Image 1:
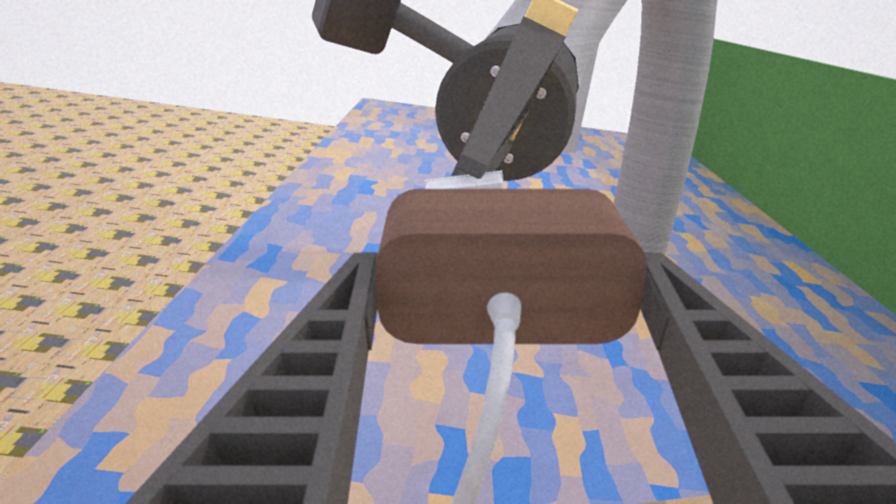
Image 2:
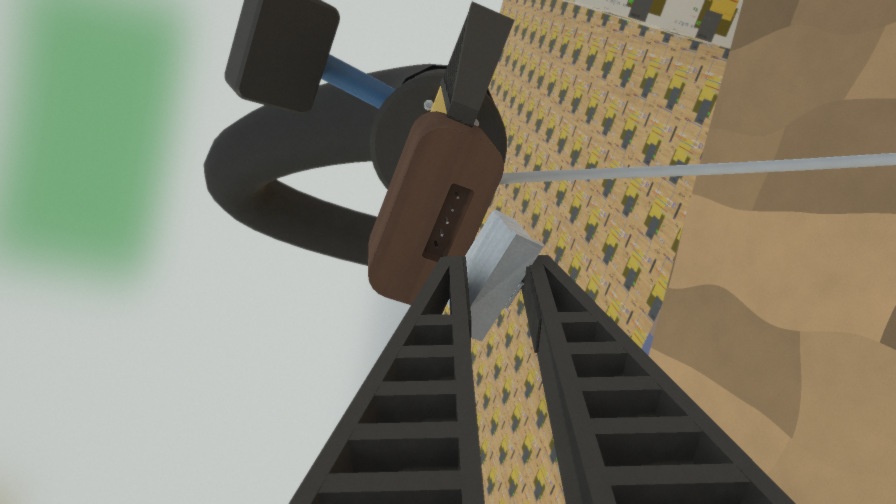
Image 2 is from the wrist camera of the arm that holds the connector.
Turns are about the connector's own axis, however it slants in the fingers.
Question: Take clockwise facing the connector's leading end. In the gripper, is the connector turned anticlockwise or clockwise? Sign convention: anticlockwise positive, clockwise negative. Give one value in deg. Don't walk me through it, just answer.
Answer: 31

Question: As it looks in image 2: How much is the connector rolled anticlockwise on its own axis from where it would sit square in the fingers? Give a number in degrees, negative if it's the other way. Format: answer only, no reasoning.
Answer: -31

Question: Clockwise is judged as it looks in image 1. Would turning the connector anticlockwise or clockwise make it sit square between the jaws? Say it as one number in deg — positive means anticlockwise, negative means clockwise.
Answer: -31

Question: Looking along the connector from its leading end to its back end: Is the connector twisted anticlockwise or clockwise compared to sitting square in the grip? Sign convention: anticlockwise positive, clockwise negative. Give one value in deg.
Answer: 31
